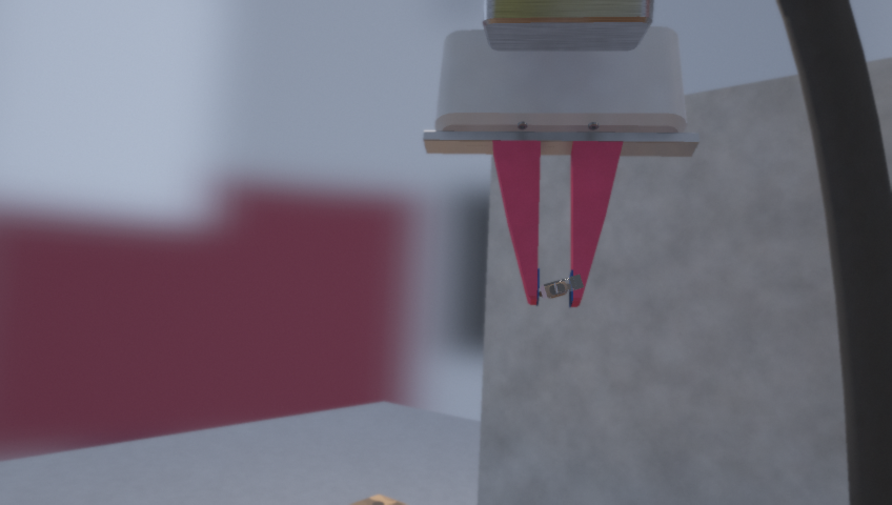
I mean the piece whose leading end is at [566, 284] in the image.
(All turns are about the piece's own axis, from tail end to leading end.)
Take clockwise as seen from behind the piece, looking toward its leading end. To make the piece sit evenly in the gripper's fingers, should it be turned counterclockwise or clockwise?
counterclockwise
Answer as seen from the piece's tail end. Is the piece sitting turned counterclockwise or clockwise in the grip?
clockwise
